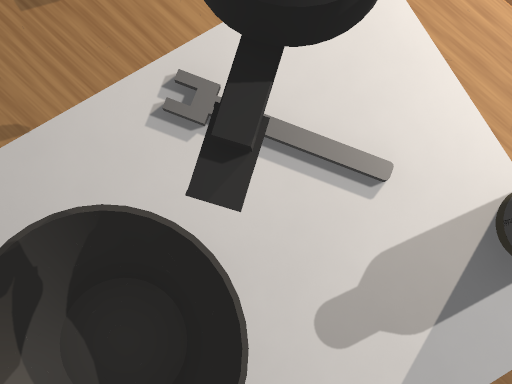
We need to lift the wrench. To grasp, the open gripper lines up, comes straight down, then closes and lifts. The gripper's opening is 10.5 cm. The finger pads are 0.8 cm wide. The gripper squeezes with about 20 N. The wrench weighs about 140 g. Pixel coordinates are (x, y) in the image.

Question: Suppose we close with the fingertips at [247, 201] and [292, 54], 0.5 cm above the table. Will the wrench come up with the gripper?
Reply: Yes
